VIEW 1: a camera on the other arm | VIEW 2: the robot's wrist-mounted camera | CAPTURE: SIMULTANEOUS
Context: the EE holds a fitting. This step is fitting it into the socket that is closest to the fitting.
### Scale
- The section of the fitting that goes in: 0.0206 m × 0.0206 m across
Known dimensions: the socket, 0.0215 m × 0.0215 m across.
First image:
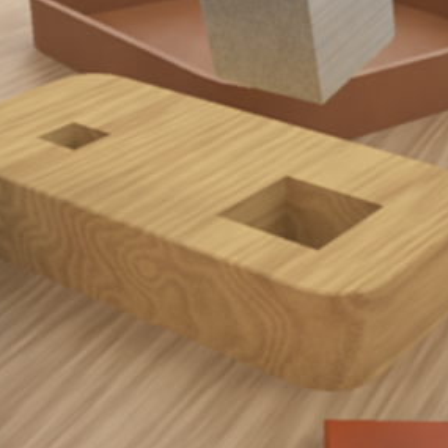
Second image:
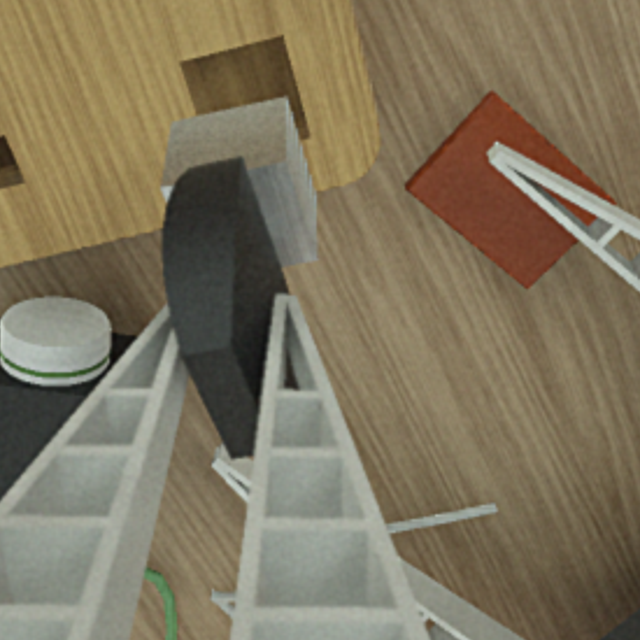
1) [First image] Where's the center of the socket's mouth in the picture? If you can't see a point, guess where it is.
x=301, y=210

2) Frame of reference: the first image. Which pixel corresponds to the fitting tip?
x=306, y=60

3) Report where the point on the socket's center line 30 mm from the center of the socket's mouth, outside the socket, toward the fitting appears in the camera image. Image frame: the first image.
x=308, y=40

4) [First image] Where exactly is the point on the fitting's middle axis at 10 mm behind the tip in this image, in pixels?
x=297, y=1

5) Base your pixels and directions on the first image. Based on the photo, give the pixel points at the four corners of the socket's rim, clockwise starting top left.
x=215, y=215, x=286, y=175, x=384, y=206, x=317, y=250

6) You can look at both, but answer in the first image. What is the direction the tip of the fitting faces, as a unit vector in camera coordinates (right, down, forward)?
[0.17, 0.70, 0.69]

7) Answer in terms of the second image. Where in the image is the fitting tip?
x=246, y=155

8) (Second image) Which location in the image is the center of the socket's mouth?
x=246, y=100

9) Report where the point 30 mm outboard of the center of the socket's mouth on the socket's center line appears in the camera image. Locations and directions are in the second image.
x=233, y=148

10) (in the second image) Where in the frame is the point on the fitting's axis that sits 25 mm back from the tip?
x=240, y=243

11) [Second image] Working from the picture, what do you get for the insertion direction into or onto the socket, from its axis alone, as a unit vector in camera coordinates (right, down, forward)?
[-0.01, -0.49, 0.87]

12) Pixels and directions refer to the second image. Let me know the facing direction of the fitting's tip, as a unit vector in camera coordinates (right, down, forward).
[-0.04, -0.70, 0.71]

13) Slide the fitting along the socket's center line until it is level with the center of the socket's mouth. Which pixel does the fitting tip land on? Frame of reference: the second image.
x=256, y=111

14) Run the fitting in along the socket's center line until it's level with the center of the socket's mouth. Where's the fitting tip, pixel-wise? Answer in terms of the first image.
x=299, y=217

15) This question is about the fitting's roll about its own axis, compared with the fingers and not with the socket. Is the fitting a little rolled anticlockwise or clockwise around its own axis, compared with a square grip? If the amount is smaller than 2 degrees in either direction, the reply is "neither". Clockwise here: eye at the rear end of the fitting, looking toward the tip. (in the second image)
anticlockwise

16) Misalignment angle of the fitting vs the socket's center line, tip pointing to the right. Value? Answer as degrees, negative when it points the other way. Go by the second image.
-6.0

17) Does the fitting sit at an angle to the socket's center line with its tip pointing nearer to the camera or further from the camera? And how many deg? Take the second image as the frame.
13.9 degrees nearer

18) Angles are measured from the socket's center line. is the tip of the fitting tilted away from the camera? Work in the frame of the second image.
no

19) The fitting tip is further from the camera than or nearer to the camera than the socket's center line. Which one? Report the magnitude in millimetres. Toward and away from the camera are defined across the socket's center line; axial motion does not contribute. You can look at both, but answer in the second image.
1.4 mm further

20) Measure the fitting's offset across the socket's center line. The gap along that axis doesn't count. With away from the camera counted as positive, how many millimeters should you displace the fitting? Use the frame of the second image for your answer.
-1.4 mm

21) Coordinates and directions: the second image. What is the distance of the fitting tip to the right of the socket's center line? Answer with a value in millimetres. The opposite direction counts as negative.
2.5

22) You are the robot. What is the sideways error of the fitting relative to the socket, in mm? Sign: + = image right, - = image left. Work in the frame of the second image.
+2.5 mm

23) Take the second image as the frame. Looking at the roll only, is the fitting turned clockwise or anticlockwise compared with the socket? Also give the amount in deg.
1.0 degrees clockwise

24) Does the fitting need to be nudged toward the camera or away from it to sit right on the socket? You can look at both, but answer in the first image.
Away from it
